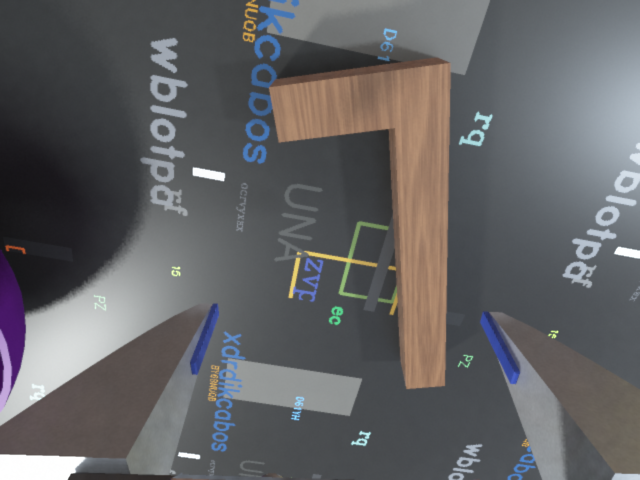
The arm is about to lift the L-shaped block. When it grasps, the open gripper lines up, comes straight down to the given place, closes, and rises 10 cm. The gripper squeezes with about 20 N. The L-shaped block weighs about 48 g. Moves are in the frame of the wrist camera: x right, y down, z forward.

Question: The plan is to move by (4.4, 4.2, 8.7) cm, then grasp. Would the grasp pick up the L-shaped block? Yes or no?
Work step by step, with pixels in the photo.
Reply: Open fingertips: (340, 359) and (500, 364)
Their height above the table: 1.0 cm
Way in: clear.
The fingers overlap it by 1.0 cm from their tips.
Width at the pads: 2.0 cm
Once gripped, the pads press on it about 10° from head-on.
Weight: about 48 g
Center of mass: (403, 220), 8.5 cm horizontally from the middle of where it's gripped
The pads can hold that.
Answer: Yes
